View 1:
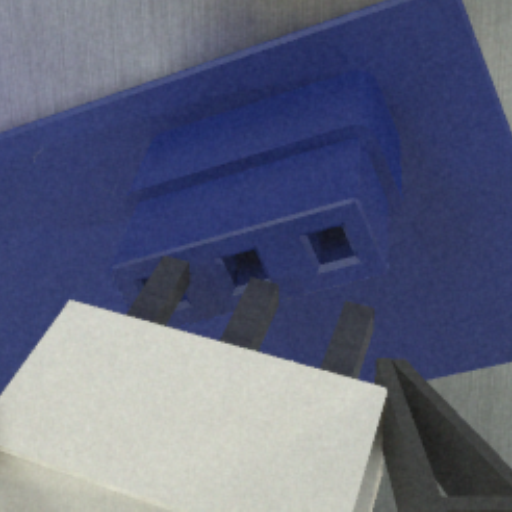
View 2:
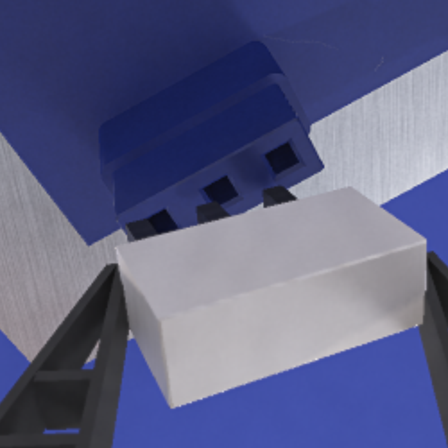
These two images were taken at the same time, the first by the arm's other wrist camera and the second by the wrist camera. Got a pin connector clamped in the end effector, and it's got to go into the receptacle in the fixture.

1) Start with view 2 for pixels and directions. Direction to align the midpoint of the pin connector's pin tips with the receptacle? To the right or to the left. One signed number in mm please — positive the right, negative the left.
3.3
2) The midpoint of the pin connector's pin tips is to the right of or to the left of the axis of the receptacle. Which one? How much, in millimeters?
Left, 3.3 mm
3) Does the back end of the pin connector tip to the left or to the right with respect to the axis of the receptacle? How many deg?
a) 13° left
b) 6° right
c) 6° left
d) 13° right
d
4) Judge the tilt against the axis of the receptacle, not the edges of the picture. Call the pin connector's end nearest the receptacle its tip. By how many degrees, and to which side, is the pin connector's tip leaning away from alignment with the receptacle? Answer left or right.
13 degrees, left
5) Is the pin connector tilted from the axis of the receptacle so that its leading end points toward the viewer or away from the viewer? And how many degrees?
Away, 4°
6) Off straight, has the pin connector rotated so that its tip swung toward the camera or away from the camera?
Away from the camera
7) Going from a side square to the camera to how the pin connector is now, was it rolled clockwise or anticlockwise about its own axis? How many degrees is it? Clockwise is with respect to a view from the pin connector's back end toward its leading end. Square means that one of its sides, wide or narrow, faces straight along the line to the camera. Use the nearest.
Clockwise, 32°
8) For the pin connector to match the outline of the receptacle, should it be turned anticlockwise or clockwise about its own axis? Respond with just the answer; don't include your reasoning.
Anticlockwise
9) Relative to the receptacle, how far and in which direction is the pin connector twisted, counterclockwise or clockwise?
It's twisted 24° clockwise.
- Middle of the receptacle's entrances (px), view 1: (244, 271)
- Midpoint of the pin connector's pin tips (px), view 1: (265, 291)
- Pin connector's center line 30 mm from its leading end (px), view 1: (170, 488)
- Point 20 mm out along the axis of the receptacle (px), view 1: (220, 377)
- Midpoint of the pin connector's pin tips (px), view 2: (207, 213)
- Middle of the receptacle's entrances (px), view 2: (221, 193)
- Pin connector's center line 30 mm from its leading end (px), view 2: (283, 298)
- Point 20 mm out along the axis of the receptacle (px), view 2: (243, 258)
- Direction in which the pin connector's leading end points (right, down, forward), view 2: [-0.39, -0.32, 0.86]
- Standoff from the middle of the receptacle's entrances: 4.6 mm
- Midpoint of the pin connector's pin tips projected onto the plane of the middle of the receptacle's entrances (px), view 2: (203, 199)
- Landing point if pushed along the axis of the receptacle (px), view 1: (268, 270)
